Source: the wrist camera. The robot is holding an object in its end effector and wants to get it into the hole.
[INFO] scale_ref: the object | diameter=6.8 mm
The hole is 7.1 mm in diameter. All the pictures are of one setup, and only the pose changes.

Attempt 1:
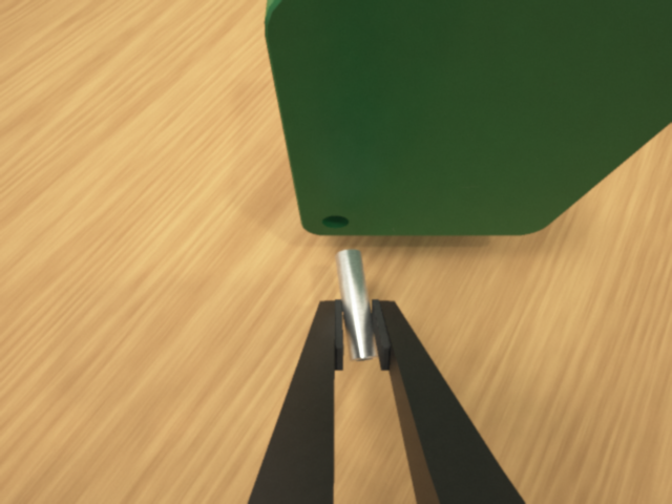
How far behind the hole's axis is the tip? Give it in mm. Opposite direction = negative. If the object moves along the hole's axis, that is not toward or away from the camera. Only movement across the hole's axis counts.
1
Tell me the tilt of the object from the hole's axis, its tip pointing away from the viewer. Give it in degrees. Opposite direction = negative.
0
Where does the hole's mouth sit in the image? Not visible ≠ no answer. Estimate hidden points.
(335, 222)
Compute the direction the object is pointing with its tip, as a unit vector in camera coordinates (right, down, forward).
[-0.13, -0.92, 0.38]

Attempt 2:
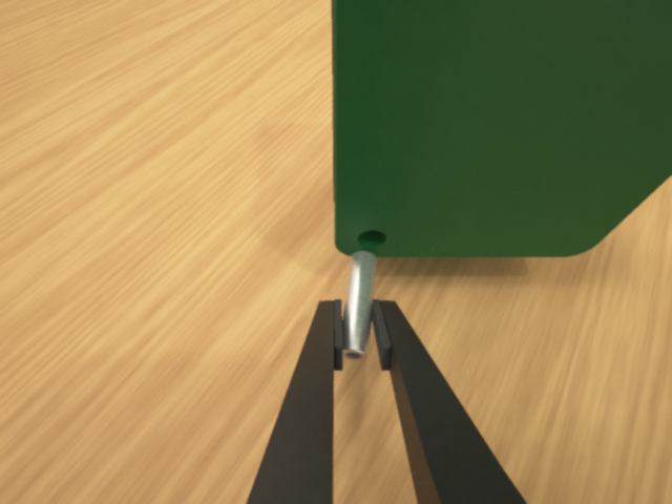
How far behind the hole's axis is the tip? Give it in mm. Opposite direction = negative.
8
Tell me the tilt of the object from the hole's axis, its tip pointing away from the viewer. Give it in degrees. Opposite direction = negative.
2
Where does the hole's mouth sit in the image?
(371, 239)
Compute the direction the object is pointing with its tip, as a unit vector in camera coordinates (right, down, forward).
[0.13, -0.82, 0.56]

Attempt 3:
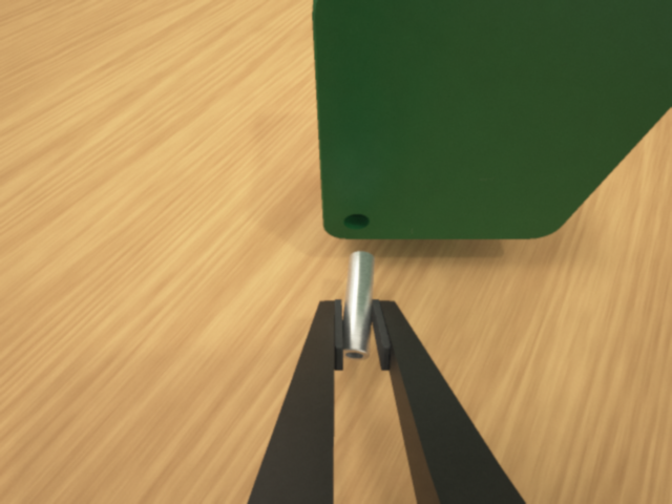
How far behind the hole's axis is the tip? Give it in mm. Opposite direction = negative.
3
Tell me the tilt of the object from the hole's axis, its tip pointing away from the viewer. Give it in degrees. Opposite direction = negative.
4
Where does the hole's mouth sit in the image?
(356, 221)
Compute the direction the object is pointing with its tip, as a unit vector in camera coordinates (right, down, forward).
[0.11, -0.81, 0.57]

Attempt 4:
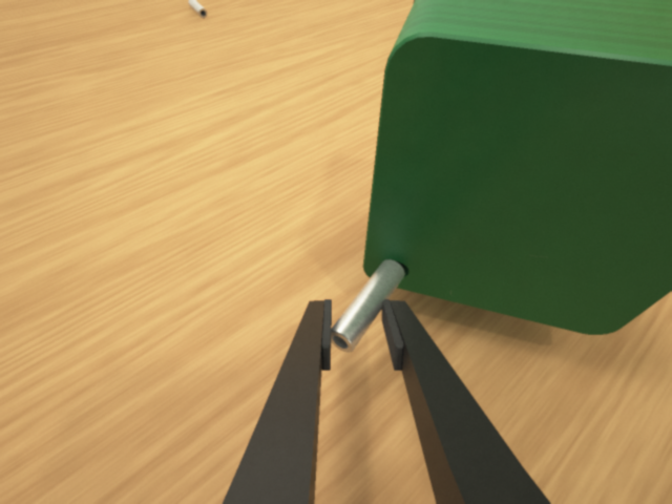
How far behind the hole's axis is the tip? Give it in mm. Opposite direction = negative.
-1
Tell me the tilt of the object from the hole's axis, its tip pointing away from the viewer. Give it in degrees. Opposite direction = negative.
6
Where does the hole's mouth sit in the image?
(396, 269)
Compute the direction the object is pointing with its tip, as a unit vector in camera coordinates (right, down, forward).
[0.54, -0.58, 0.60]

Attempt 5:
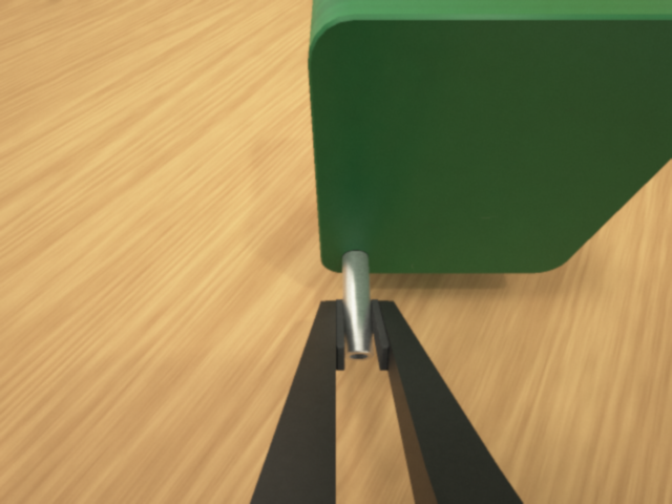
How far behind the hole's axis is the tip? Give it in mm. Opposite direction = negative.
0
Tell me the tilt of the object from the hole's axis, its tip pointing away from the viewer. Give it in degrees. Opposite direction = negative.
0
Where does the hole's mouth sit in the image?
(355, 257)
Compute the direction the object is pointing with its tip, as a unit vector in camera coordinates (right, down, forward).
[0.00, -0.84, 0.55]

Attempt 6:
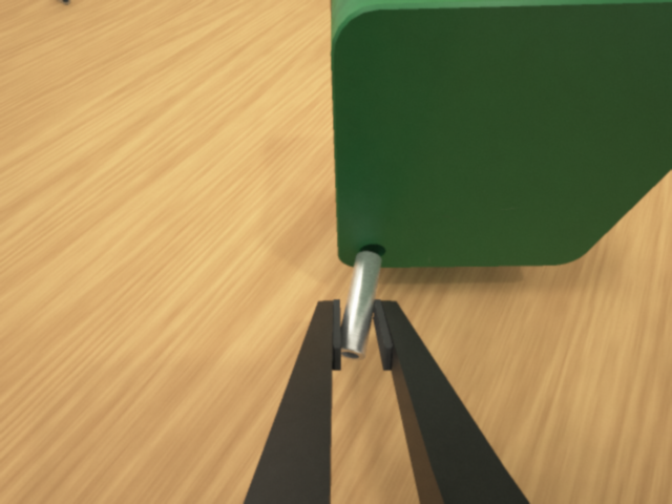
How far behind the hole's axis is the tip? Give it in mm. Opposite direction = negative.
1
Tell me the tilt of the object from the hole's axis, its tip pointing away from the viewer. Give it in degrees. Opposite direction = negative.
2
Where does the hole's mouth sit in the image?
(372, 251)
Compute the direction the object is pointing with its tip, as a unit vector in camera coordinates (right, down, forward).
[0.21, -0.81, 0.55]

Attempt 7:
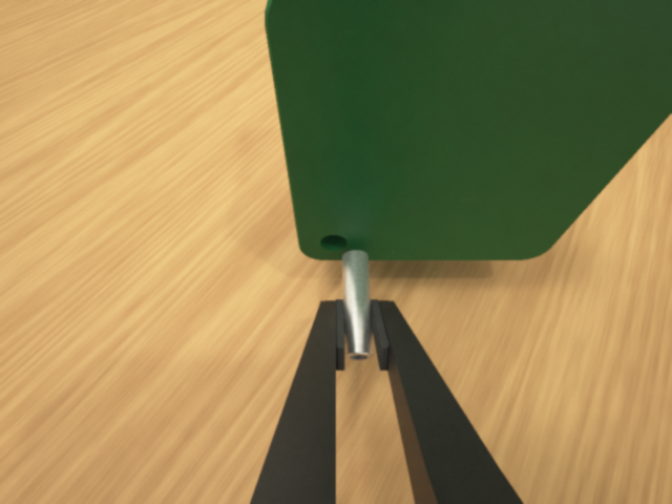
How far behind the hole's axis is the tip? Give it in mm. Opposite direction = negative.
4
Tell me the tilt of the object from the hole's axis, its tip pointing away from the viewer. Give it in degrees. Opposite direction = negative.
-2
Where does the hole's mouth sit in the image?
(333, 243)
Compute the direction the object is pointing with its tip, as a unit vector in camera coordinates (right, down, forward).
[0.00, -0.86, 0.52]

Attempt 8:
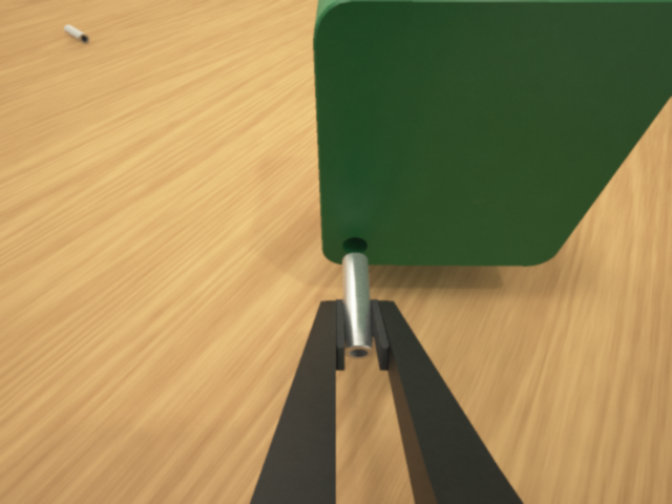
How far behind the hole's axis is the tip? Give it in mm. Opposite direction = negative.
0
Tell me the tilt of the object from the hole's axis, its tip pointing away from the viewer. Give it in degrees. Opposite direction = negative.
0
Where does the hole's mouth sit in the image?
(354, 246)
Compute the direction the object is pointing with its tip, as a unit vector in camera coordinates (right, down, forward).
[0.00, -0.76, 0.65]
